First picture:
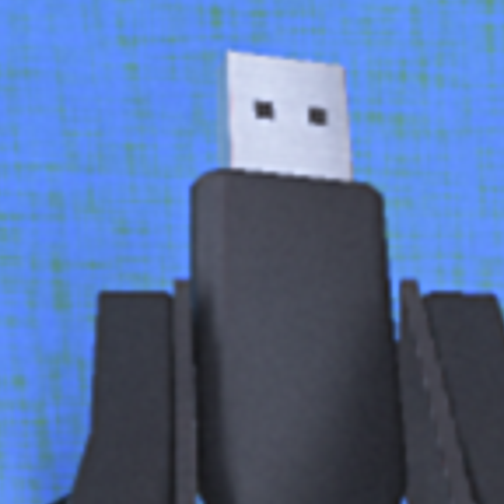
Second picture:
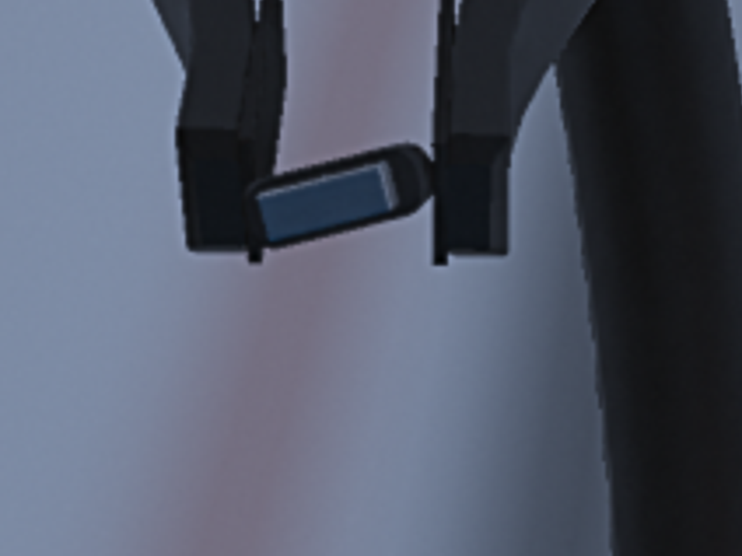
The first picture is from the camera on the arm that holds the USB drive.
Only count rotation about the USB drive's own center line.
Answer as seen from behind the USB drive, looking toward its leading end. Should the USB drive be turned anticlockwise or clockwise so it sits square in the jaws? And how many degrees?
15° anticlockwise

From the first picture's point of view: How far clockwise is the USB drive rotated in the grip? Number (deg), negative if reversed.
15
